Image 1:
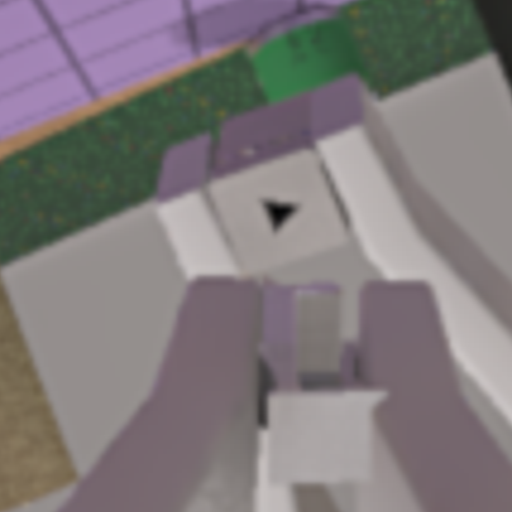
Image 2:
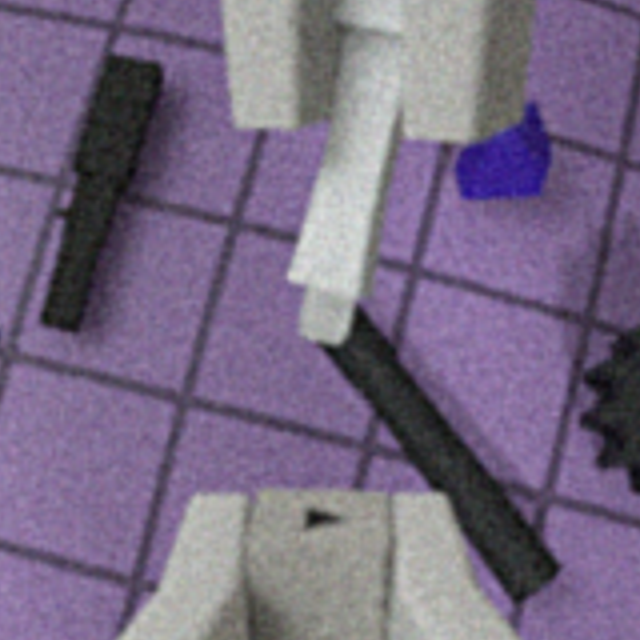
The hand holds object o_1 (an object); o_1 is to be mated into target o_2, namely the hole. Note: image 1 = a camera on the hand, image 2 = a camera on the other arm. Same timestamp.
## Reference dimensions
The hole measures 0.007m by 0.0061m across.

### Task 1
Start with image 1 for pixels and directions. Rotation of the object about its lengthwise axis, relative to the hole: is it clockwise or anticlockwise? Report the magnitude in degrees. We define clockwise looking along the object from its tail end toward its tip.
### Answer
Can't tell exactly from this view: somewhere between 28° clockwise and 4° anticlockwise. I'd look again from closer, or from another side.
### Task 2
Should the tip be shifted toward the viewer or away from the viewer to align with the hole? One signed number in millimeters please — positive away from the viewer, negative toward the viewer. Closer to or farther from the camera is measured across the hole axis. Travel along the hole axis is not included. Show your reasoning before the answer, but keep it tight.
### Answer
Image 1: tip at (272, 291), hole at (278, 212)
Image 2: tip at (318, 338), hole at (320, 518)
Let g be the gap along the axis, d the offset away from image 1's camera, and s the offset to the right in image 1
s ≈ 0.1 mm
In image 1 it looks 11.8 mm out along the axis: 0.41 g + 0.91 d = 11.8
In image 2 it looks 23.4 mm out along the axis: 0.89 g - 0.4 d - 0.22 s = 23.4
Solving: g = 26.7 mm, d = 0.9 mm
So: -0.9
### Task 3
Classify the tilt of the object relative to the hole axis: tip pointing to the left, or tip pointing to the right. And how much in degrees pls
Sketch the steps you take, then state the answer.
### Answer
Tip at (272, 291)
50 mm back along its center line: (317, 412)
If it were straight, that would be at (253, 492)
The difference has a component of 55.0 px to the right
At about 8.65 px/mm, that's 55.0 / 8.65 = 6.4 mm
Its tail end leans asin(6.4 / 50) = 7° that way, so its tip points to the left
So: 7° left
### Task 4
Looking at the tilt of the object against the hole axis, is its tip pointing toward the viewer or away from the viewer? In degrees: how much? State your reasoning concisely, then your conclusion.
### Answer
Tip at (272, 291)
50 mm back along its center line: (317, 412)
If it were straight, that would be at (253, 492)
The difference has a component of 77.2 px toward the viewer
At about 7.12 px/mm, that's 77.2 / 7.12 = 10.8 mm
Its tail end leans asin(10.8 / 50) = 12° that way, so its tip points away from the viewer
So: 12° away
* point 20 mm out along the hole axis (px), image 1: (273, 266)
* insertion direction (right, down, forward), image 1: [0.03, -0.48, 0.88]
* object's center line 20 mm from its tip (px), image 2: (353, 189)
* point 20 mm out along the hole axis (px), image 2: (320, 385)
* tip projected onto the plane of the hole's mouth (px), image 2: (318, 521)
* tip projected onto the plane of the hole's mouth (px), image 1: (279, 217)
